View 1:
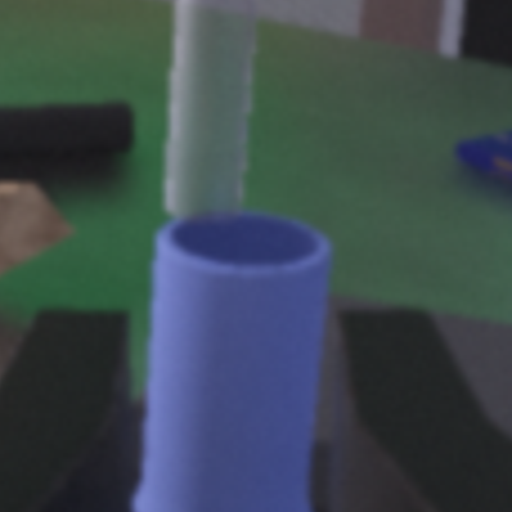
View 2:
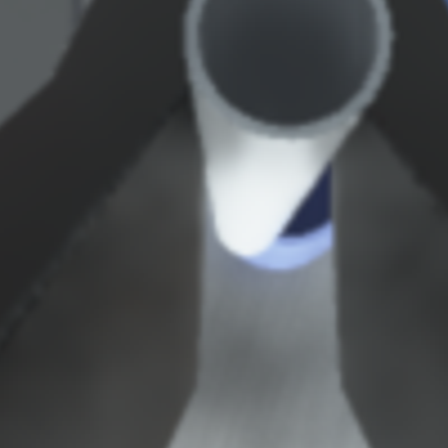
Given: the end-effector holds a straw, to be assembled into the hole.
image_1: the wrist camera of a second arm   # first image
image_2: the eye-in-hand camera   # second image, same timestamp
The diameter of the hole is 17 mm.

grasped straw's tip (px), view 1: (203, 210)
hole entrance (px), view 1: (244, 239)
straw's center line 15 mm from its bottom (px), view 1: (211, 87)
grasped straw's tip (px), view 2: (247, 222)
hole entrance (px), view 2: (289, 176)
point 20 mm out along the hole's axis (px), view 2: (295, 164)
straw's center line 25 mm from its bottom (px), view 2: (249, 212)
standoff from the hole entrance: 1 mm
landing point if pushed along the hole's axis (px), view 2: (247, 222)
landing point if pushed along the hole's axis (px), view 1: (202, 215)

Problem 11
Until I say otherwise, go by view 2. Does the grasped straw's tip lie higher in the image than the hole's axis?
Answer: no

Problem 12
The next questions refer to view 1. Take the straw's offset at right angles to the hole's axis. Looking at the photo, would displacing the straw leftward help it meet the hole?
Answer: No
